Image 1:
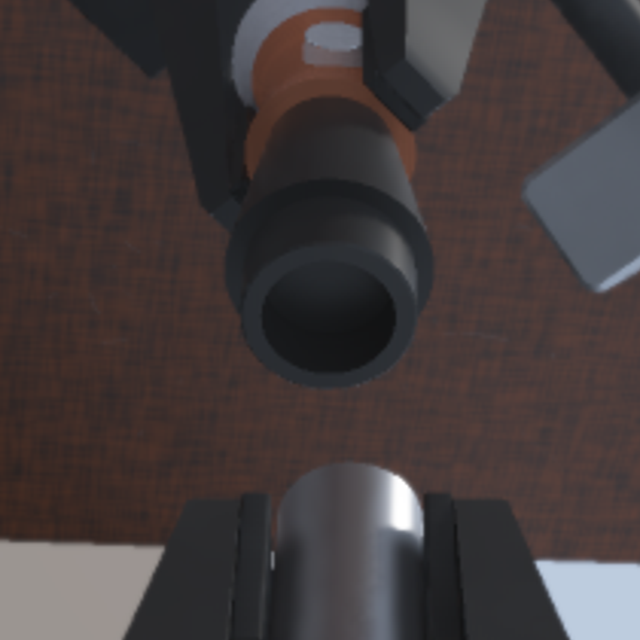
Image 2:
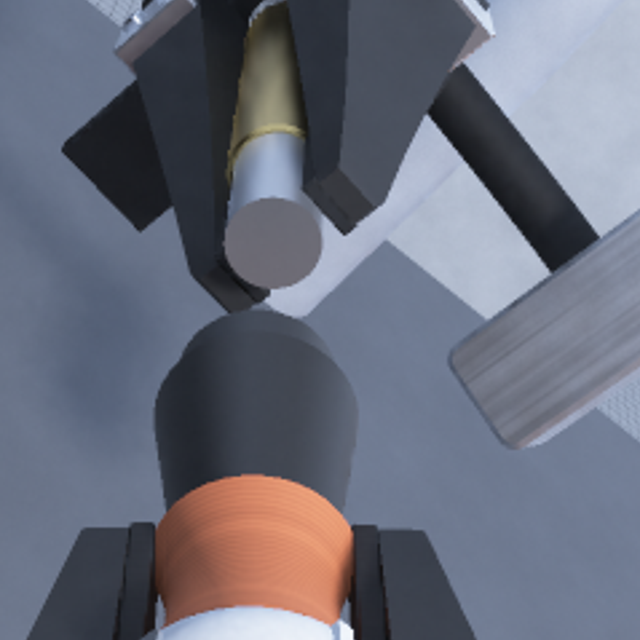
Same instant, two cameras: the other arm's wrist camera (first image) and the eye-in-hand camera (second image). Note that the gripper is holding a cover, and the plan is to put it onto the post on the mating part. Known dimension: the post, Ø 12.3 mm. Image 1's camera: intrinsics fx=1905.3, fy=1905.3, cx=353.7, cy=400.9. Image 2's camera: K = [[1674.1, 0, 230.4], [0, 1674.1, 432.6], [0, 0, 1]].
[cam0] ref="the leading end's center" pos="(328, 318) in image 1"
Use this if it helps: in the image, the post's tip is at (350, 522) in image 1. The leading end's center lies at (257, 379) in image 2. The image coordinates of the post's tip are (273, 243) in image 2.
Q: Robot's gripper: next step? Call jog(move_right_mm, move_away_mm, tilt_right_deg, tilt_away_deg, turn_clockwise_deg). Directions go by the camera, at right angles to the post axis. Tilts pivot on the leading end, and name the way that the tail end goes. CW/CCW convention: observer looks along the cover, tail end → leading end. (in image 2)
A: jog(0.7, -3.0, -2, -3, 0)
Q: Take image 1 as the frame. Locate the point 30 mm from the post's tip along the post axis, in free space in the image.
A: (355, 343)
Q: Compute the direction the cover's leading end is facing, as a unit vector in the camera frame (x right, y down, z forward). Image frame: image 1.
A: [0.00, 0.58, -0.81]
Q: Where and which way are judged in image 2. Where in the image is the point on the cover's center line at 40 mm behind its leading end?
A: (252, 605)
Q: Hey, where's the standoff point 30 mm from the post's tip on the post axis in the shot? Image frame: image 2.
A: (265, 347)
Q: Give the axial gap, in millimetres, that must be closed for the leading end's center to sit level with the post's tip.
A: 31.9 mm
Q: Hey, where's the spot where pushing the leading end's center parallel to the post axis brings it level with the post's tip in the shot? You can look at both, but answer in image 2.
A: (266, 265)
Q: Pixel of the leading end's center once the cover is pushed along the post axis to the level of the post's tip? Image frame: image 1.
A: (318, 506)
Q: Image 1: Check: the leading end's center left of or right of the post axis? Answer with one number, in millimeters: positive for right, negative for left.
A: -2.7
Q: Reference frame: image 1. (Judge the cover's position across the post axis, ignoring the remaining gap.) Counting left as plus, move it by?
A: -2.7 mm
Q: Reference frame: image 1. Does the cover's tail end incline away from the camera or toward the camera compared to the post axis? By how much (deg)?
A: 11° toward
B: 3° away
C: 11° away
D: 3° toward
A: D
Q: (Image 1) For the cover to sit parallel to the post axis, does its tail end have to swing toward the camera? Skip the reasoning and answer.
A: no
